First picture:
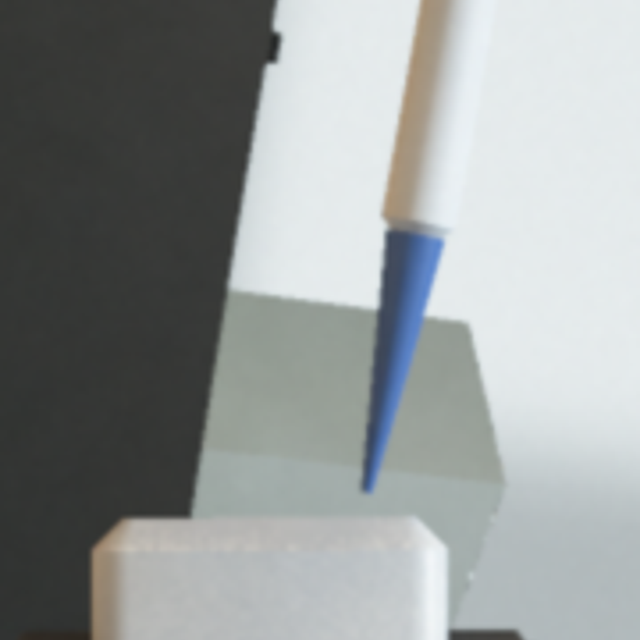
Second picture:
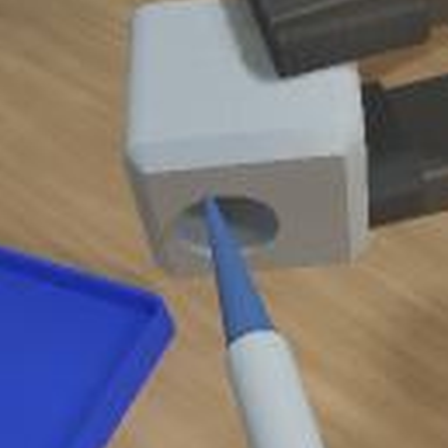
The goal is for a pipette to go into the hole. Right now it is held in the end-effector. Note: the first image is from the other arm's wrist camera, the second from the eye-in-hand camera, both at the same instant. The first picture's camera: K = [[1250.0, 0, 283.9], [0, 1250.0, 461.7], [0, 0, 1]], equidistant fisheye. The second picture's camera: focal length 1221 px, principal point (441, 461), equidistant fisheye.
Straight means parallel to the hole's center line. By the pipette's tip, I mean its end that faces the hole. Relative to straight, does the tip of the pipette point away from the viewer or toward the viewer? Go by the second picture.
away
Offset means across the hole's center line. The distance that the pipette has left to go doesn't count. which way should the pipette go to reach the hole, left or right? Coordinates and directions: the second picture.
right
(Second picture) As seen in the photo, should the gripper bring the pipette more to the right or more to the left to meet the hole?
It should bring it more to the right.
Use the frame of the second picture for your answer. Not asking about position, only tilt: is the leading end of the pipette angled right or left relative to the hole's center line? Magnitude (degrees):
11° left
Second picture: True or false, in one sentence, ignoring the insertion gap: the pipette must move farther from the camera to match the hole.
True, it must move farther from the camera.
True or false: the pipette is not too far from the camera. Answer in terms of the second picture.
True
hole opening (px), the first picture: (260, 519)
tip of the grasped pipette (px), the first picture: (366, 492)
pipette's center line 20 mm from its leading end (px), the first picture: (409, 263)
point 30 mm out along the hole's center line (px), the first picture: (259, 178)
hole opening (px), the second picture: (227, 226)
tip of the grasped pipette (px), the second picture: (207, 197)
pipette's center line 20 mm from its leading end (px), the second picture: (248, 328)
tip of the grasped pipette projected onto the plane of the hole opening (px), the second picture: (207, 180)
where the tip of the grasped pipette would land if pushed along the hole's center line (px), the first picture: (366, 519)
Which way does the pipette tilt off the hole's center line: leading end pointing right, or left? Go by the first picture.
left
